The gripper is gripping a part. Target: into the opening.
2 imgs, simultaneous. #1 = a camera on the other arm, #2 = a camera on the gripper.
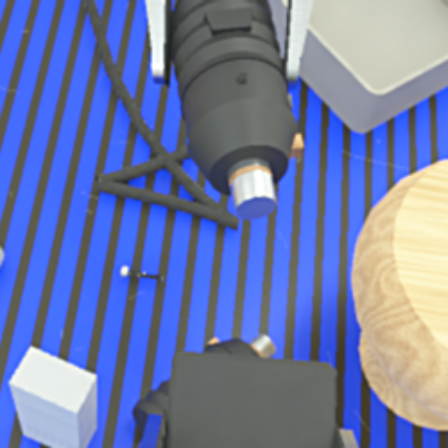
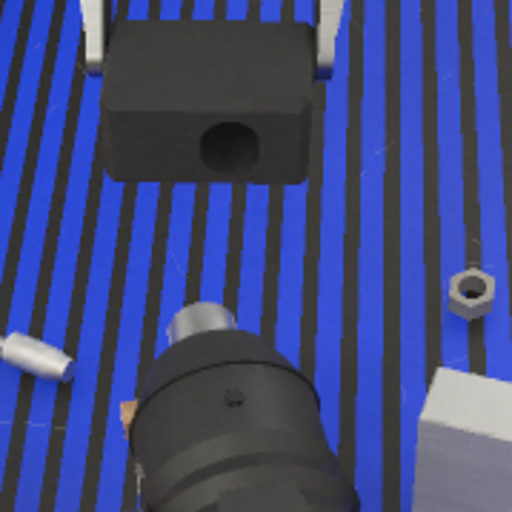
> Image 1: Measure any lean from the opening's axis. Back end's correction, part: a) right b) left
a
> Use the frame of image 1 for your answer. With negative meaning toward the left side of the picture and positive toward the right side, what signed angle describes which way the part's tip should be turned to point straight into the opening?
-13°
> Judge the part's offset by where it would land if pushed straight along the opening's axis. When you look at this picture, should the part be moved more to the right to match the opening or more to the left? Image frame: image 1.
left
